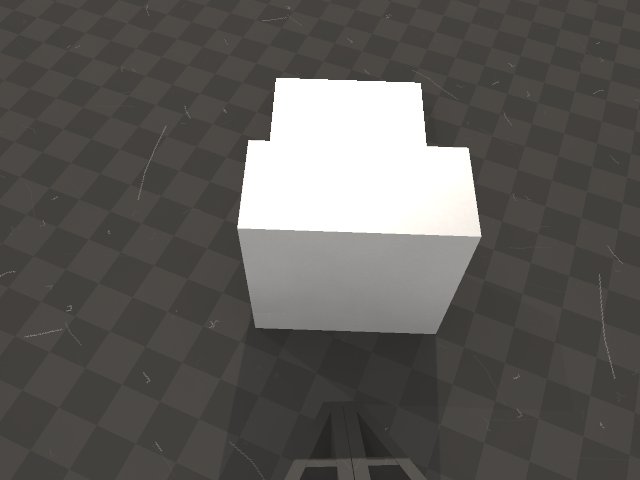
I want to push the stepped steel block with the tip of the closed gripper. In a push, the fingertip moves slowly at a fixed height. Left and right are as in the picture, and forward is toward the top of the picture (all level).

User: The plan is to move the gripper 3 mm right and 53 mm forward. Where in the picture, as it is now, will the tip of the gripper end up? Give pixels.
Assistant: (347, 259)

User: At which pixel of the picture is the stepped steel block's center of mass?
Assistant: (349, 212)

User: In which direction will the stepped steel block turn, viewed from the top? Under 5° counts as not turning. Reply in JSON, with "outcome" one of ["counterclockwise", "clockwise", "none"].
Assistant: {"outcome": "none"}
